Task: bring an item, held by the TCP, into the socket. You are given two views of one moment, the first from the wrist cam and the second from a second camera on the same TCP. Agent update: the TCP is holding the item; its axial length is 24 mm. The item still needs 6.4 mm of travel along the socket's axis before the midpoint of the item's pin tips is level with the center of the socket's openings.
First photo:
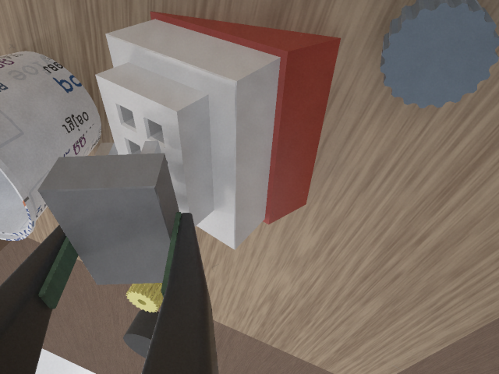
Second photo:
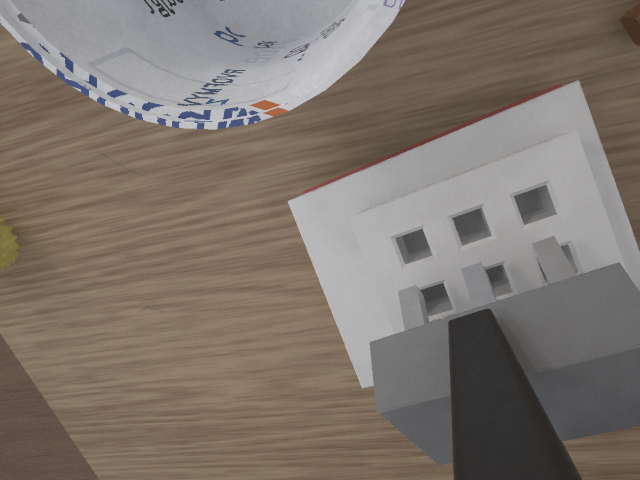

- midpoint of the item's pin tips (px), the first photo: [142, 179]
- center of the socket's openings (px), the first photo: [146, 158]
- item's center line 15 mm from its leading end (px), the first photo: [130, 217]
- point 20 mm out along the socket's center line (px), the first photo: [90, 192]
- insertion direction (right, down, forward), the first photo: [0.59, -0.53, 0.61]
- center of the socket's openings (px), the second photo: [482, 255]
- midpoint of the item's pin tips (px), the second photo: [483, 289]
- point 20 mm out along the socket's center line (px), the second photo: [494, 281]
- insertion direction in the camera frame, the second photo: [0.27, -0.16, 0.95]
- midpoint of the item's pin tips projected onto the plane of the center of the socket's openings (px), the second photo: [481, 281]
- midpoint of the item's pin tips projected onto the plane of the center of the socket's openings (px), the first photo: [158, 169]
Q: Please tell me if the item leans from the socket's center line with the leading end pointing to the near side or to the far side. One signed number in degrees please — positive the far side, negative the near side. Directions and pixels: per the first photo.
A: 29
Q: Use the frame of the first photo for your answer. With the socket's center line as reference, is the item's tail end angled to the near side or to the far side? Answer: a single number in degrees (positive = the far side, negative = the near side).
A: -29
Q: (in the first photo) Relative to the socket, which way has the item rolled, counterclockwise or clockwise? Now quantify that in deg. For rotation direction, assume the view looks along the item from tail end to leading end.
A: counterclockwise, 4°
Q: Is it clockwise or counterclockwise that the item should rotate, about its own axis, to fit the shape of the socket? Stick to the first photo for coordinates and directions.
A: clockwise
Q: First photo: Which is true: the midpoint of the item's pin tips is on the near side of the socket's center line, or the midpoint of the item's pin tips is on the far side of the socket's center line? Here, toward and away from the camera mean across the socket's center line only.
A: near side
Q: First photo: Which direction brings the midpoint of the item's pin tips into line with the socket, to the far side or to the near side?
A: far side
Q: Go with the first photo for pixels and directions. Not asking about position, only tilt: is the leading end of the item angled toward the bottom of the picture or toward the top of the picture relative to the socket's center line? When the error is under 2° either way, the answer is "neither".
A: up
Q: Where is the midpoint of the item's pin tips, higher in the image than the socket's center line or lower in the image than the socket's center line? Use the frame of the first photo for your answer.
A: lower
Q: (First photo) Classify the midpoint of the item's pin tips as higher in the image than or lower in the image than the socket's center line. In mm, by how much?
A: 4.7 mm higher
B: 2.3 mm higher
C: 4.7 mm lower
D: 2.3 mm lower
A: C
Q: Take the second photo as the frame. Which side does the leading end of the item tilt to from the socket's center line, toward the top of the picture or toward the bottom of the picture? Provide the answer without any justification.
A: up
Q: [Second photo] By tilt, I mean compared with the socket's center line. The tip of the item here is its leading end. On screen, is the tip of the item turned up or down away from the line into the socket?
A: up
